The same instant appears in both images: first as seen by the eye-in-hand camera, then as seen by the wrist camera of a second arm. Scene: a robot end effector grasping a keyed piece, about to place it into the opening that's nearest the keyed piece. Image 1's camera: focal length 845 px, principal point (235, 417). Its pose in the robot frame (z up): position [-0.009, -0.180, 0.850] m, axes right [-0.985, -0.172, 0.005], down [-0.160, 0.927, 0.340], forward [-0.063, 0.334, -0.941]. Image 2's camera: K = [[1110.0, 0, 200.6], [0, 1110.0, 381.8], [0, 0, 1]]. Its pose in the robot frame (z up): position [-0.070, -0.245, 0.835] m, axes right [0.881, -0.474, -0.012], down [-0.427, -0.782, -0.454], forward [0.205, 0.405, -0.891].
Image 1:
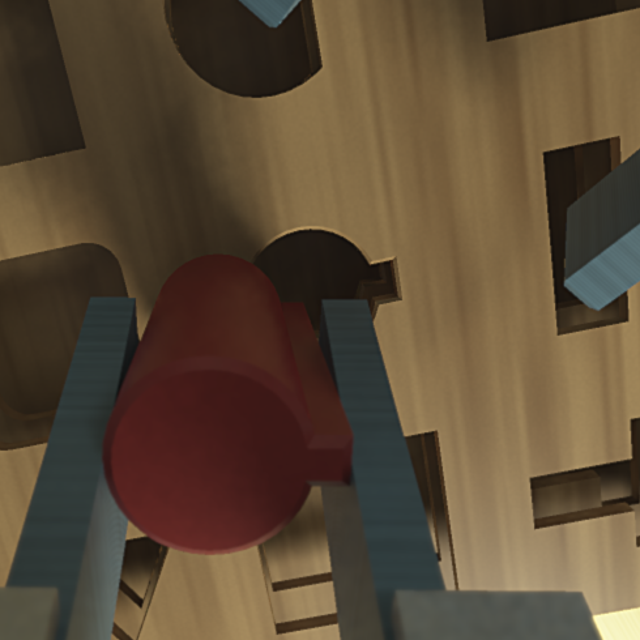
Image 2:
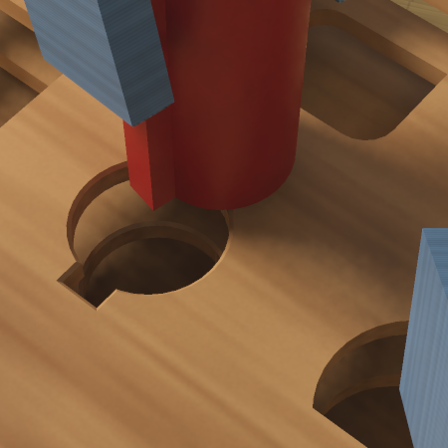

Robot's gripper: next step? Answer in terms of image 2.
Twist the keyed piece 12 degrees counterclockwise, as seen from its rear end. Shift the keyed piece 12.1 mm left and 13.6 mm toward the camera. Then push it straight in.
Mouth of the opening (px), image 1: (310, 296)
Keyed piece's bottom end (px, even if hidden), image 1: (218, 316)
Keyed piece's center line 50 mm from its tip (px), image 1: (213, 398)
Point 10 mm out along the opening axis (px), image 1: (315, 307)
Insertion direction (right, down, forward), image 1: [0.00, -0.34, 0.94]
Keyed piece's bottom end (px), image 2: (221, 153)
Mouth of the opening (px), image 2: (149, 224)
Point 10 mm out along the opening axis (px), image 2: (146, 186)
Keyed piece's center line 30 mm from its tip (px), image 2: (222, 18)
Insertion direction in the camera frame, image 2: [0.01, 0.45, 0.89]
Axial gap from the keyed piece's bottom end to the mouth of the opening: 0.2 mm
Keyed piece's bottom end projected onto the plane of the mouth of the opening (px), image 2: (221, 154)
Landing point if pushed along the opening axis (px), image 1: (218, 316)

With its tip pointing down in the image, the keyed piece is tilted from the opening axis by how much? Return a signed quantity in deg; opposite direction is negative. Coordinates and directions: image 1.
0
